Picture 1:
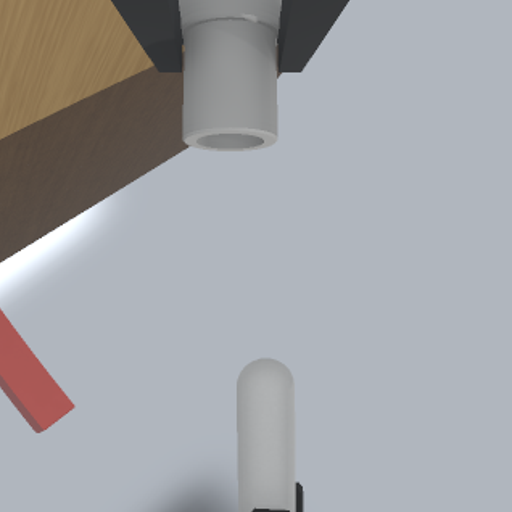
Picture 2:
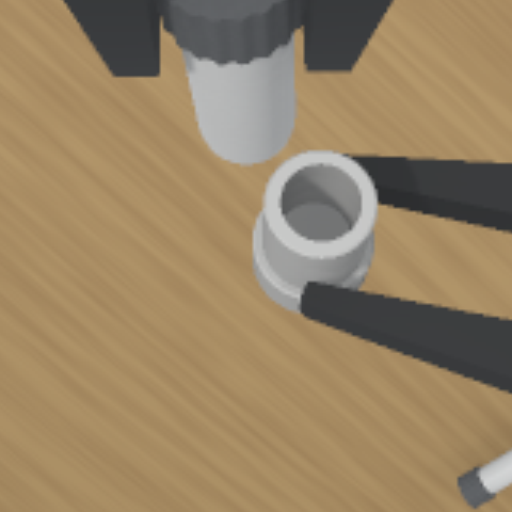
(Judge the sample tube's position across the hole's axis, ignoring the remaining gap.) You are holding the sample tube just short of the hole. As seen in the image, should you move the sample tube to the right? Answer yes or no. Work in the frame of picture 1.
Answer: No
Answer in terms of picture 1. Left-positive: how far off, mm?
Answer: -6.0 mm
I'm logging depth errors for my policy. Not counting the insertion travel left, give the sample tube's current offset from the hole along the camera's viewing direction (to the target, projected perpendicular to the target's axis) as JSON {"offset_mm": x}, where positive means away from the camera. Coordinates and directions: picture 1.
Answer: {"offset_mm": 9.7}
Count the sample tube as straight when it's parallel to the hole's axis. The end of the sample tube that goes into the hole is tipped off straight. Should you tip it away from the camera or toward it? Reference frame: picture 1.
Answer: away
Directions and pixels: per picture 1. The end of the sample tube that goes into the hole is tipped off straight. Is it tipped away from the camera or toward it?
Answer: toward
